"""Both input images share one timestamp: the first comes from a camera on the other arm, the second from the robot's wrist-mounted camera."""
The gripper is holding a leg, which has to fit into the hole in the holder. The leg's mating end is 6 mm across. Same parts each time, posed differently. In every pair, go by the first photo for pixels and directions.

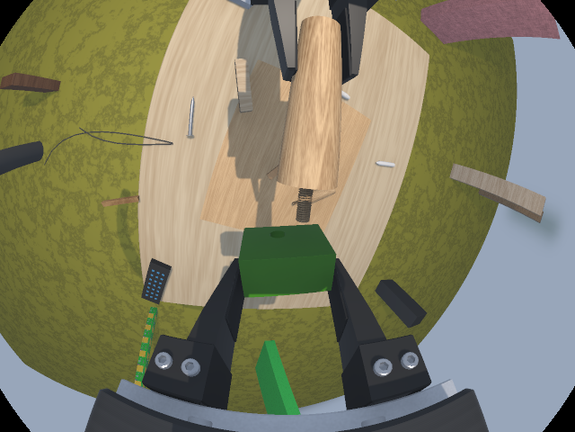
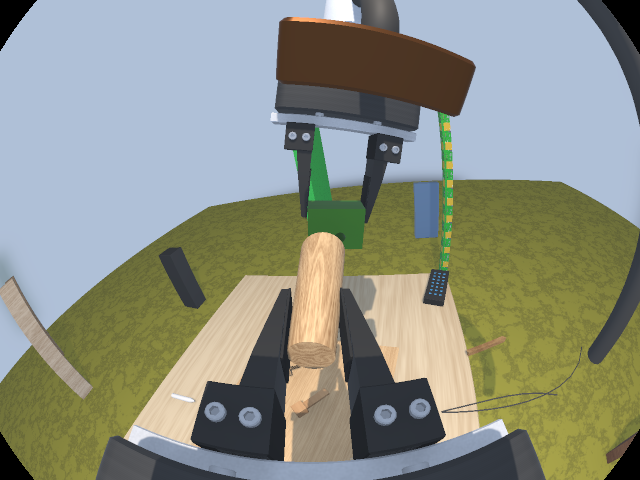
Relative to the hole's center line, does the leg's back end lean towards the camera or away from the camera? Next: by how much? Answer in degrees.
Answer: 1° away
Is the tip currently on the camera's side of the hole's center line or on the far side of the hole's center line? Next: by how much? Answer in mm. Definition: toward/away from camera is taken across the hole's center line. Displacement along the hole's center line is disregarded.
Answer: 2 mm to the camera's side
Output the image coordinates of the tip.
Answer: [302, 220]
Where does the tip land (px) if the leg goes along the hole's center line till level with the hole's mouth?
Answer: [302, 235]

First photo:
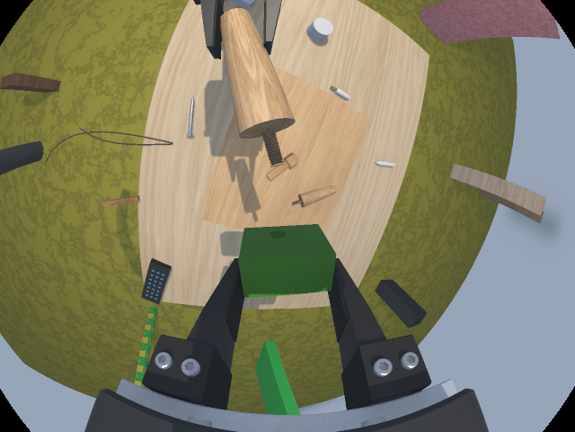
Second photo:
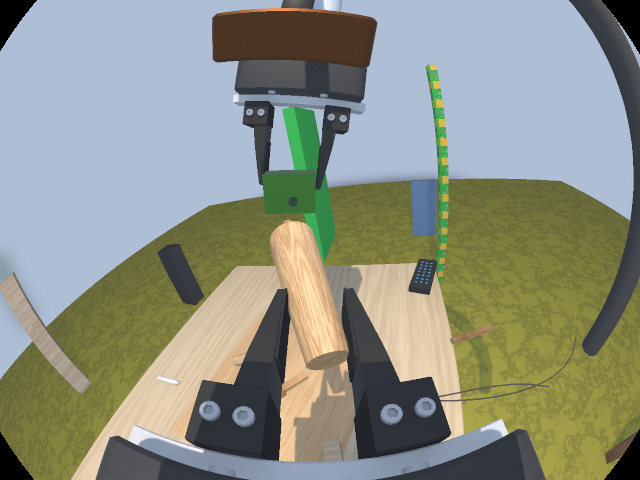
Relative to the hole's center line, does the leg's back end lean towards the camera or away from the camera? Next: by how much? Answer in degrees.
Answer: 11° away
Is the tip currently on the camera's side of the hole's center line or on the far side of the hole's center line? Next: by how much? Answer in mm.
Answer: 4 mm to the far side
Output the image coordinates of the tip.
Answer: [277, 165]
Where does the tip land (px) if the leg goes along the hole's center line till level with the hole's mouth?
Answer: [279, 230]

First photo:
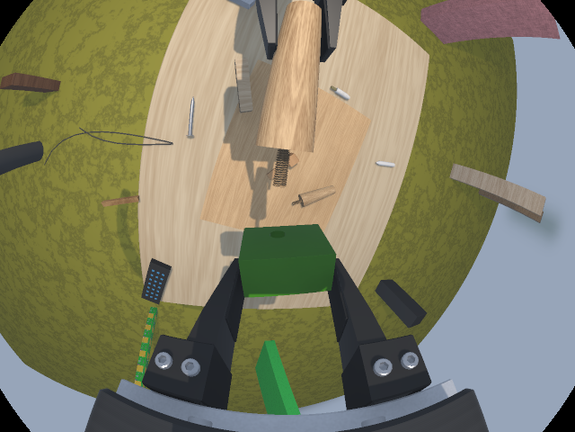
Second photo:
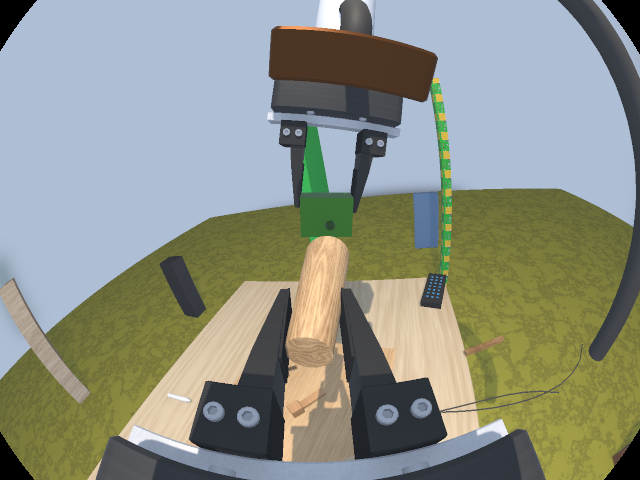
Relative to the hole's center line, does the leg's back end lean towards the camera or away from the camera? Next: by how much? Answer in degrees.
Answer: 1° away
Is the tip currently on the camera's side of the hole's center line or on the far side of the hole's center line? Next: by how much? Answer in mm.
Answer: 5 mm to the far side
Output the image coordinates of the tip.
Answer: [279, 185]
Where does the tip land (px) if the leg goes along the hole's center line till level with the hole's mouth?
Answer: [280, 229]

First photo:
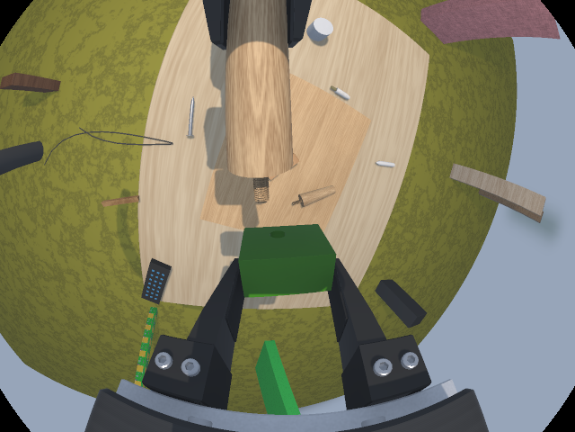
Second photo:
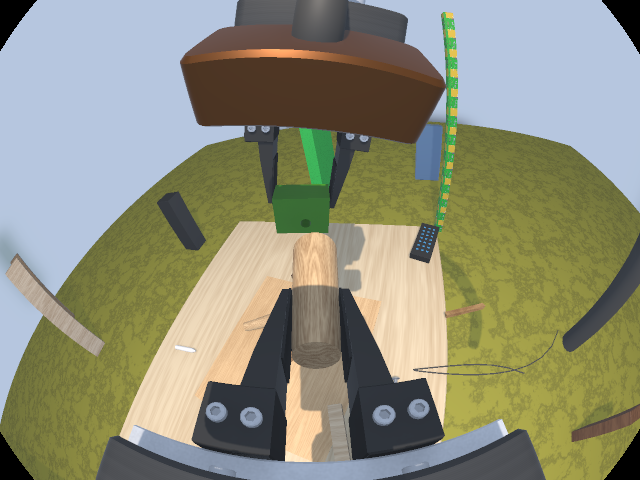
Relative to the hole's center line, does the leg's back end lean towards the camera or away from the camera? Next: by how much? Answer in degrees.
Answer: 17° towards
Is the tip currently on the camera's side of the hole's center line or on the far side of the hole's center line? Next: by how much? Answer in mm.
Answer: 1 mm to the camera's side
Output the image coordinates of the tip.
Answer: [261, 199]
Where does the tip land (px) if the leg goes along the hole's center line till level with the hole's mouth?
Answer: [264, 235]

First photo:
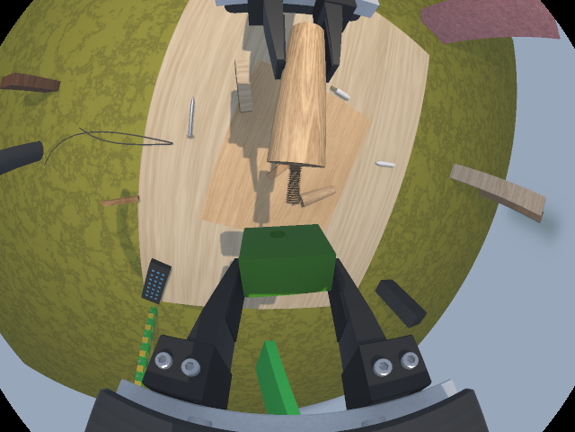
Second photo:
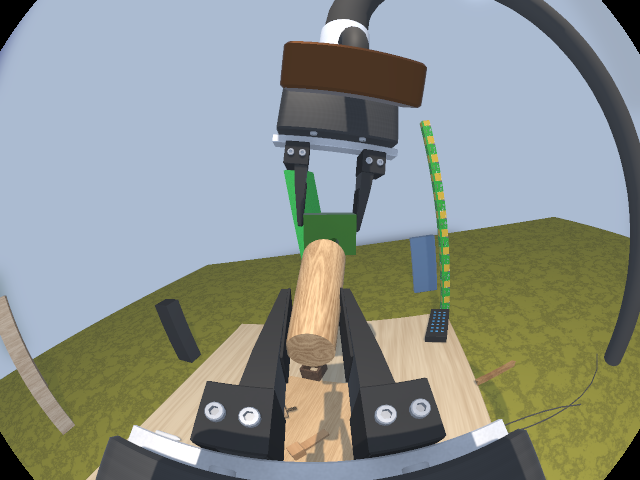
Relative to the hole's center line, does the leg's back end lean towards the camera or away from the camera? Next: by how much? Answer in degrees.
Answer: 10° away
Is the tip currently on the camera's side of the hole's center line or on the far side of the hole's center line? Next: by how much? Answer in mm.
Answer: 1 mm to the far side
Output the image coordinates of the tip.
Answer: [292, 203]
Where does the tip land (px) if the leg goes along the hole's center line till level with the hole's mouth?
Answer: [292, 233]
